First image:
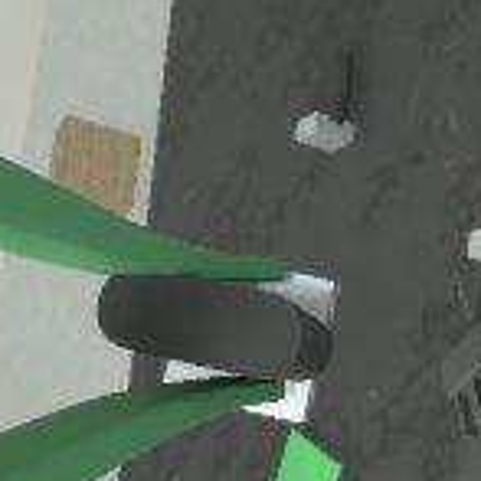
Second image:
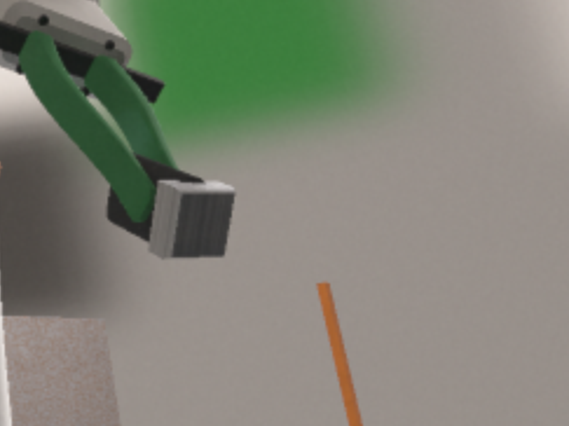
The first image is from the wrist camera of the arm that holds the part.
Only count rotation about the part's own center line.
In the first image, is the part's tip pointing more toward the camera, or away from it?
Away
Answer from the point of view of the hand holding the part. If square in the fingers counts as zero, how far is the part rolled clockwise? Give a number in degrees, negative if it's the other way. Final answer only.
13
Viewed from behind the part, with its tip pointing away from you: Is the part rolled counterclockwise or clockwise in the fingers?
Clockwise
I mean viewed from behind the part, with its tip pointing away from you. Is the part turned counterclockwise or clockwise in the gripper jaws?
Clockwise
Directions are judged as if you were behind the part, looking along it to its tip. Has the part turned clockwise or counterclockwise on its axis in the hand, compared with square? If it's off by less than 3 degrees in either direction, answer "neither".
Clockwise
